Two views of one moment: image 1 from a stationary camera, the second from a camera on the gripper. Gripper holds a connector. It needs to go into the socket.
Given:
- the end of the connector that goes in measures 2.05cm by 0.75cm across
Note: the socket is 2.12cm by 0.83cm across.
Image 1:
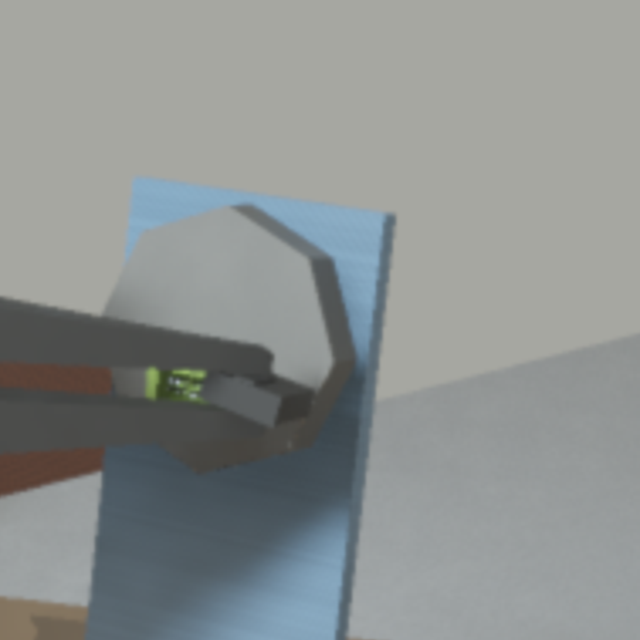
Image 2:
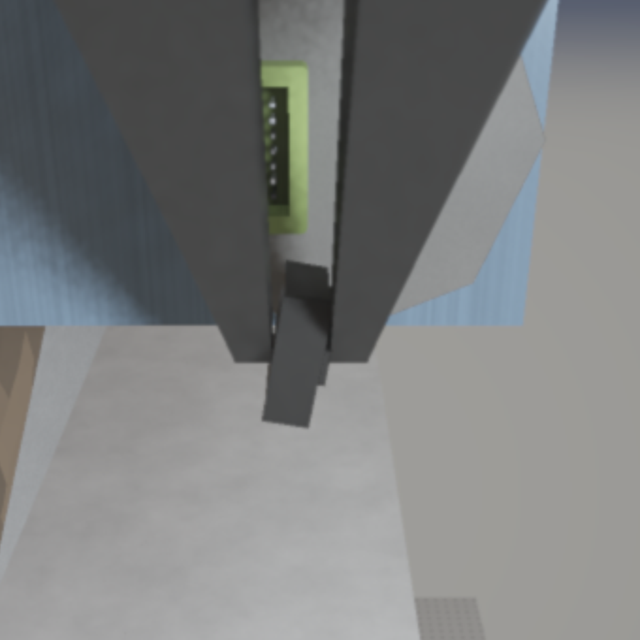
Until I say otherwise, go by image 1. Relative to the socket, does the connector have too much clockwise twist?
Yes.
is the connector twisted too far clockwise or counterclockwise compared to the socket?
clockwise
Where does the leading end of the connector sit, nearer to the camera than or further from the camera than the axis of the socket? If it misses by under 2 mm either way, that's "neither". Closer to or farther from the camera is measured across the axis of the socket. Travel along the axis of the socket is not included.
nearer
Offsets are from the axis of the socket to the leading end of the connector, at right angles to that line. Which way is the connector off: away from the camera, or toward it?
toward
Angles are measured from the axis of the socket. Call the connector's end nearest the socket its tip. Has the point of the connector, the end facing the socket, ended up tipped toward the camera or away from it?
Away from it
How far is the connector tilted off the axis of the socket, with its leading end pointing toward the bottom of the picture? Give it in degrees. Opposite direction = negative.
-1
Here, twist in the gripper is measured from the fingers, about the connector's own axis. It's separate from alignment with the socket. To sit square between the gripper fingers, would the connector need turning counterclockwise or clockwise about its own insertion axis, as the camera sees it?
Counterclockwise
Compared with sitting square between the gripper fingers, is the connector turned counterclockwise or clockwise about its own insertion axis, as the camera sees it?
Clockwise
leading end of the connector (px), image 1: [278, 389]
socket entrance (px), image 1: [190, 390]
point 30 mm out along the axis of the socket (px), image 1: [128, 400]
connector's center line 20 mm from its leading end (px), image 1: [241, 397]
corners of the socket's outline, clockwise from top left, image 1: [158, 368], [226, 382], [223, 412], [154, 399]
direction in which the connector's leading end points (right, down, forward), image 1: [0.43, -0.04, 0.90]
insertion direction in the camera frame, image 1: [0.46, -0.03, 0.89]
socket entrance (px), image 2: [265, 153]
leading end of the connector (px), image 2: [297, 317]
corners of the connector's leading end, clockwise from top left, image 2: [286, 259], [328, 266], [307, 372], [267, 366]
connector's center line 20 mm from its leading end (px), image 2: [296, 362]
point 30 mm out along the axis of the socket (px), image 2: [258, 192]
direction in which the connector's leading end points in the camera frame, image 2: [0.00, -0.51, 0.86]
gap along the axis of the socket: 3 mm
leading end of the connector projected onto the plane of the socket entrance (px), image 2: [297, 311]
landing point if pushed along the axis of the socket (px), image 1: [284, 388]
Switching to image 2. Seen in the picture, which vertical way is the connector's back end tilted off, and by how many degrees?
Down, 2°
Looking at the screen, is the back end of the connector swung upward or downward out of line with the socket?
downward
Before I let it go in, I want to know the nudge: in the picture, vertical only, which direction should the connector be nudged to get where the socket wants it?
Up
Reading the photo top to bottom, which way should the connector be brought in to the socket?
Toward the top
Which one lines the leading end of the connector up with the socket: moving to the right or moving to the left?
left
